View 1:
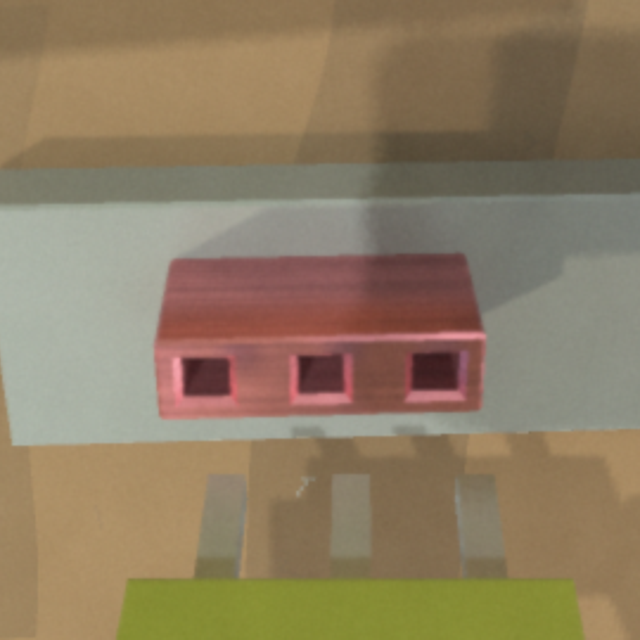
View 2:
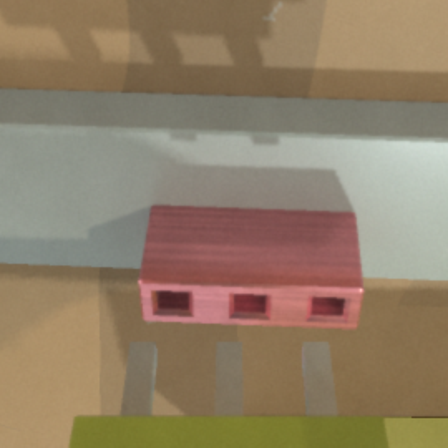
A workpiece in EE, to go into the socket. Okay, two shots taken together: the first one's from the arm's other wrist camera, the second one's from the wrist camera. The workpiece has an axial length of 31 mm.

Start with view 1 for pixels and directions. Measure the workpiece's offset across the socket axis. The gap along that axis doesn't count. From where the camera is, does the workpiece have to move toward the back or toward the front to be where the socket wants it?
front
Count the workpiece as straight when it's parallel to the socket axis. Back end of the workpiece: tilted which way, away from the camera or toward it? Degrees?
Away from the camera, 6.5°
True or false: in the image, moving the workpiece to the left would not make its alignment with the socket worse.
True
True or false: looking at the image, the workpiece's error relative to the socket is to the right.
True
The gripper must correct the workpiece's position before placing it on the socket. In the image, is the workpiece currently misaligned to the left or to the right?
To the right
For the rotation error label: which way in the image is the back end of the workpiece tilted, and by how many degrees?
Left, 2.7°
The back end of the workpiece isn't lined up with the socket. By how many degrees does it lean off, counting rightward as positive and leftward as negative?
-2.7°
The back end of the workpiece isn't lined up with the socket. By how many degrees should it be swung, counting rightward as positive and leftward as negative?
+2.7°
